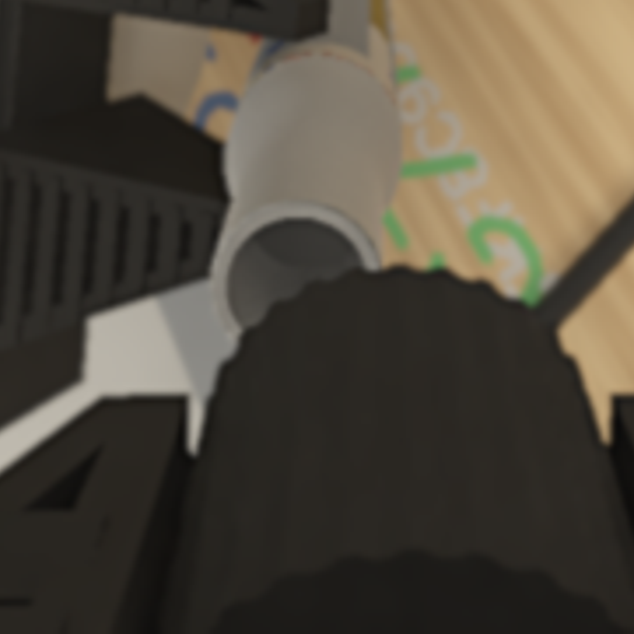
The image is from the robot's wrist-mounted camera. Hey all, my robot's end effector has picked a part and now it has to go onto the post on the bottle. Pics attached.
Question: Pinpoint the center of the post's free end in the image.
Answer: (297, 286)
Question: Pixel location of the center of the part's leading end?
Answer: (398, 438)
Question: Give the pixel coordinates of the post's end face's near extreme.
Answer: (301, 201)
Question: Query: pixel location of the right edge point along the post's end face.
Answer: (384, 289)
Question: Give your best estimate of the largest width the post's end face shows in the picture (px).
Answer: 174 px
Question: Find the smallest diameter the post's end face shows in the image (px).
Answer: 169 px
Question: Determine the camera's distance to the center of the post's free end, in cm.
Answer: 7.5 cm
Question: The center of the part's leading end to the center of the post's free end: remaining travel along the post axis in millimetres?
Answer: 20.8 mm
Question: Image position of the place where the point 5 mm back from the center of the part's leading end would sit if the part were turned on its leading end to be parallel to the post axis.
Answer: (402, 527)
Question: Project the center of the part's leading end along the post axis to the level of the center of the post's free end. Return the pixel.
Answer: (388, 217)
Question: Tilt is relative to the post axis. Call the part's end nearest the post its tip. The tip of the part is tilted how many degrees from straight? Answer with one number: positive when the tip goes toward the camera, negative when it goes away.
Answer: +7°
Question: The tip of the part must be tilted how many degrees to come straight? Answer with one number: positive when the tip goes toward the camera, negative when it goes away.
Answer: -7°
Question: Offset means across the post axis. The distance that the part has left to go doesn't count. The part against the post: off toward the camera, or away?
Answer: toward the camera
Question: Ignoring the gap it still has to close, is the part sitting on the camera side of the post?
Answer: Yes
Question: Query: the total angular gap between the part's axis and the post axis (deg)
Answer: 7°
